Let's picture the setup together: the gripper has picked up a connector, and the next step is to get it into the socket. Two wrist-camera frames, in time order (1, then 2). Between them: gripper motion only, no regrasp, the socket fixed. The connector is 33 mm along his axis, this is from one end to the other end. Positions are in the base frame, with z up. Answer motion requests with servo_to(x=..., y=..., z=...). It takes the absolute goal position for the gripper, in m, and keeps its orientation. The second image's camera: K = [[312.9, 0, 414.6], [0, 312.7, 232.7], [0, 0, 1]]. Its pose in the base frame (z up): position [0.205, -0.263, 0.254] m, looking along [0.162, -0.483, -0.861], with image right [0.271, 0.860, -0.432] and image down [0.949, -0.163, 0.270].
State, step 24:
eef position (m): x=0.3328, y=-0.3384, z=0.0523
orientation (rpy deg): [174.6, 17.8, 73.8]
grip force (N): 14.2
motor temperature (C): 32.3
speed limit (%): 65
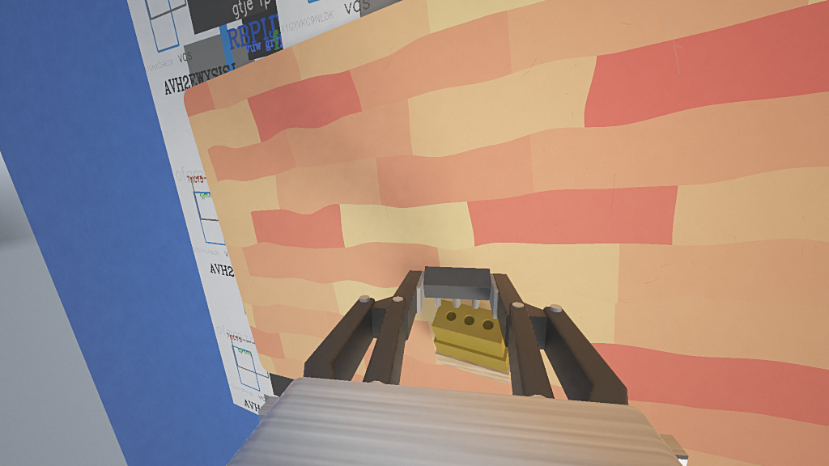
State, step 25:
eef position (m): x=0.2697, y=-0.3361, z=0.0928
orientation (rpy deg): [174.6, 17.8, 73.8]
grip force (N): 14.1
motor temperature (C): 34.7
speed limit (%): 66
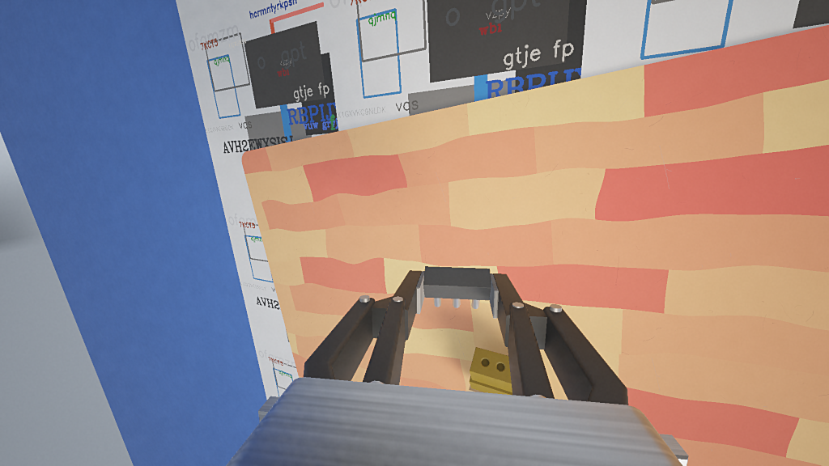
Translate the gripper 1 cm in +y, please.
servo_to(x=0.2697, y=-0.3261, z=0.0928)
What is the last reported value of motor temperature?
34.7 C
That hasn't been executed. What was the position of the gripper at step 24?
x=0.3328, y=-0.3384, z=0.0523
